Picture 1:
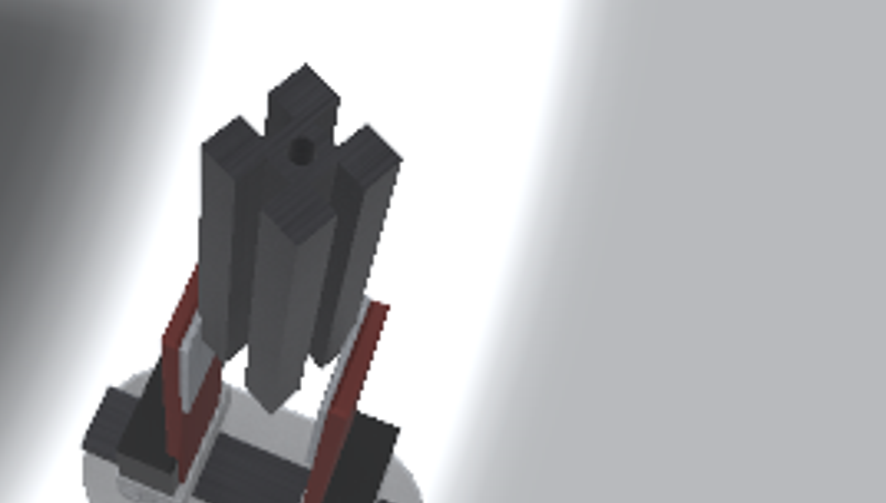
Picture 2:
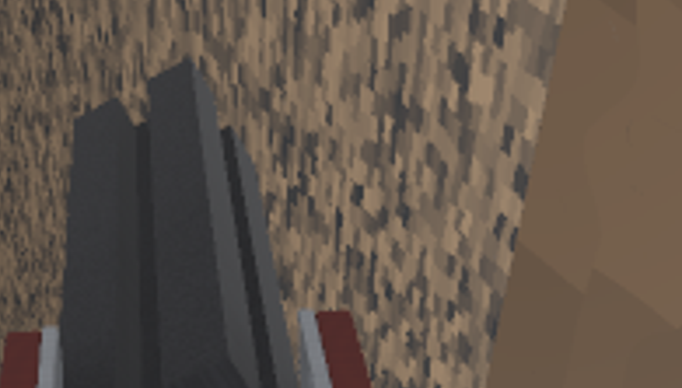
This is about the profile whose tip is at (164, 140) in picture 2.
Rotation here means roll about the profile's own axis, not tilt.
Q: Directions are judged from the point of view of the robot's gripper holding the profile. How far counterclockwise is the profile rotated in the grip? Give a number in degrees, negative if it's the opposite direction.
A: 26

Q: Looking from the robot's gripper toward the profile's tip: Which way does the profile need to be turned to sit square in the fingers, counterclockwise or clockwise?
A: Clockwise

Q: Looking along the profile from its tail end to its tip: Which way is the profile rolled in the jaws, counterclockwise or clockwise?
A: Counterclockwise

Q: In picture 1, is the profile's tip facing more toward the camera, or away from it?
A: Toward

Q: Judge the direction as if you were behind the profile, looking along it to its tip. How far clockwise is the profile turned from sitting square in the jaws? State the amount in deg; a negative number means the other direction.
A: -26
